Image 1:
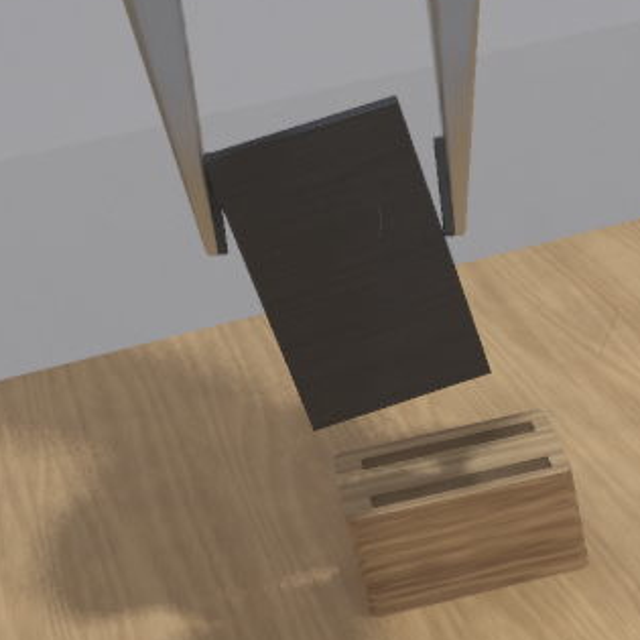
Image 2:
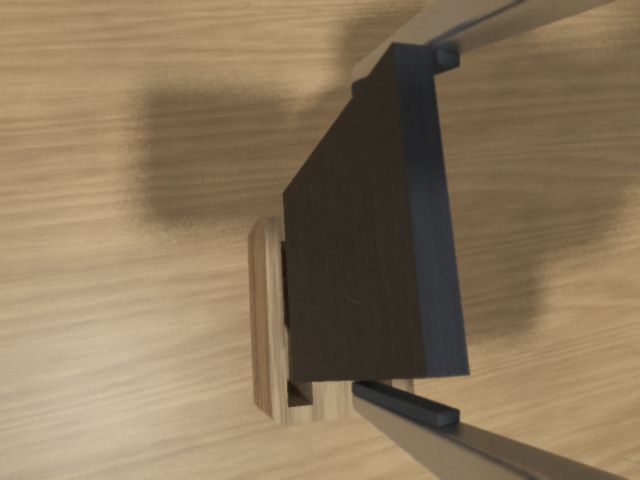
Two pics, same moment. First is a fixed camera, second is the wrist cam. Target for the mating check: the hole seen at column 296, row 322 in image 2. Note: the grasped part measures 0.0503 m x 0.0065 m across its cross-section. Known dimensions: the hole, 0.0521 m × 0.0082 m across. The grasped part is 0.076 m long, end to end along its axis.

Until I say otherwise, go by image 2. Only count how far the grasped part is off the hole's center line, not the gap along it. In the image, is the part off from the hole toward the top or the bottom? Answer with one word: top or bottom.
top

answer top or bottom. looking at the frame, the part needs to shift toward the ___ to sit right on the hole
bottom

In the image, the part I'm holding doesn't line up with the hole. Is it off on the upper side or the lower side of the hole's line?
upper

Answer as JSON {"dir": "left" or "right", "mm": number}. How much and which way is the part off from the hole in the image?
{"dir": "left", "mm": 7.5}

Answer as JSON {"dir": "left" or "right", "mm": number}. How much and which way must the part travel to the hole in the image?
{"dir": "right", "mm": 7.5}

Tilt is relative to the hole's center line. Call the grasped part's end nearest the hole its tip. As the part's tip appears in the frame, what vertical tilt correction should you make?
Tip tilted up

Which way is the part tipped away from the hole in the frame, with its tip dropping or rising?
dropping

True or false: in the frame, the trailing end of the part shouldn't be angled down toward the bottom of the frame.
False
